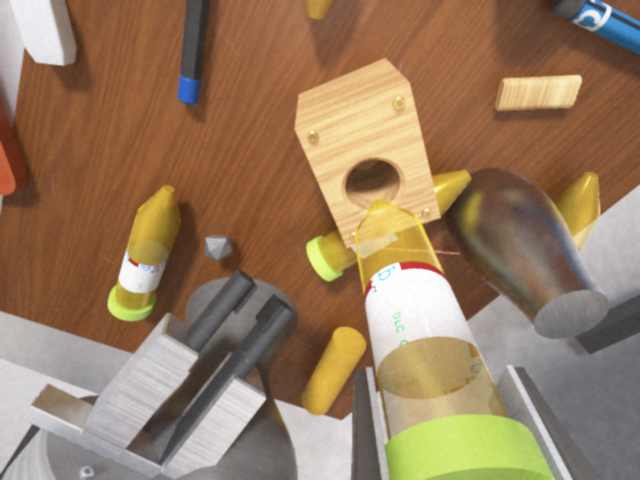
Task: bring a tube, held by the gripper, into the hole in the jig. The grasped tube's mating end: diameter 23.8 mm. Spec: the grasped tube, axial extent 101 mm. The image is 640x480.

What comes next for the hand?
It's lined up and straight, so push it straight in.
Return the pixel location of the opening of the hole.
(373,187)
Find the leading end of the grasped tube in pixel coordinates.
(379,205)
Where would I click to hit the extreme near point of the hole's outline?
(365,163)
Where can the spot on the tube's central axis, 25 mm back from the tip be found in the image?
(390,242)
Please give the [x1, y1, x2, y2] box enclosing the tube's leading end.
[371, 199, 386, 212]
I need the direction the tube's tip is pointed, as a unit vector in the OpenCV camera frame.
[-0.02, -0.58, 0.81]
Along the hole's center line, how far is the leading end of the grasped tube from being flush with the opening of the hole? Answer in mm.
15.6 mm
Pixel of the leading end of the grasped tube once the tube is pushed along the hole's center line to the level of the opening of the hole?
(373,187)
